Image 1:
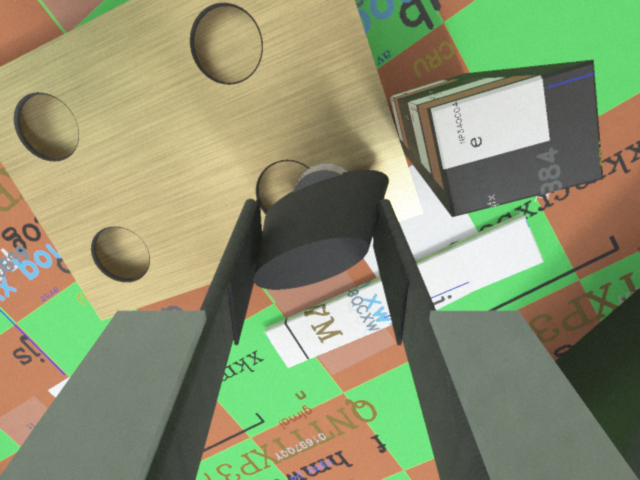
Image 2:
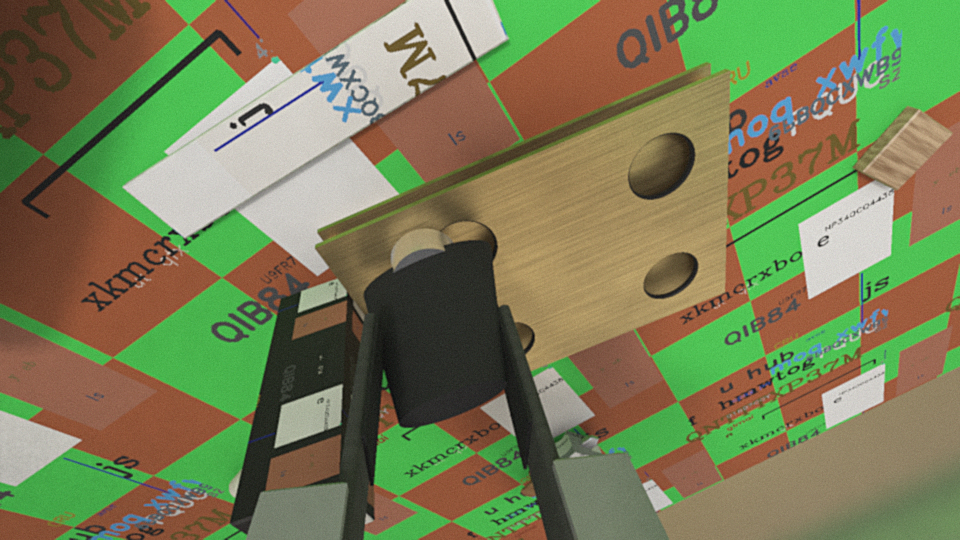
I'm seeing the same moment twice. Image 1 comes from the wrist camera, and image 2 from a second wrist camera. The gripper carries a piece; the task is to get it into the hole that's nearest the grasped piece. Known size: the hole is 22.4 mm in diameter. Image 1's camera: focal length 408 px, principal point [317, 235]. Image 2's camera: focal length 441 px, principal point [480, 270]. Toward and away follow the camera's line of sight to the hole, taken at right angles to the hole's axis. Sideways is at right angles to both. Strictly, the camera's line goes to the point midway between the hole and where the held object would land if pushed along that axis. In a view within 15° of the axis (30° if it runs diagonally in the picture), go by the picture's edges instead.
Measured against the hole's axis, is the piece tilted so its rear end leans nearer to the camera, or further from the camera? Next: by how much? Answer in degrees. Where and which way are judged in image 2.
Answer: 0°
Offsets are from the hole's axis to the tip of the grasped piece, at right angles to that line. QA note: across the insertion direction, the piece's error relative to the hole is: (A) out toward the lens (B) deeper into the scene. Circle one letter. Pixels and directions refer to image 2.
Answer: A
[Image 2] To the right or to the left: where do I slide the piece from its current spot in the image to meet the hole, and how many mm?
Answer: To the right, 13.4 mm
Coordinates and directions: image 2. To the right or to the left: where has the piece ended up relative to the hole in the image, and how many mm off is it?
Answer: To the left, 13.4 mm
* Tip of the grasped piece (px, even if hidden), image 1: [326, 193]
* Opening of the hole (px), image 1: [288, 193]
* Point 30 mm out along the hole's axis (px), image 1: [273, 219]
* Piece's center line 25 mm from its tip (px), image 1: [321, 214]
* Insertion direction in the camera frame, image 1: [0.08, -0.35, 0.94]
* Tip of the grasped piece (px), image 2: [423, 255]
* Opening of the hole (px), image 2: [463, 251]
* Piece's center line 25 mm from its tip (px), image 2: [433, 303]
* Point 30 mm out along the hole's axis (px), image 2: [482, 308]
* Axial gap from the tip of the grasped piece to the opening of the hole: 0.01 cm
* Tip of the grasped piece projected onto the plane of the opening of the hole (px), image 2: [423, 255]
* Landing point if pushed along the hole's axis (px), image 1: [326, 193]
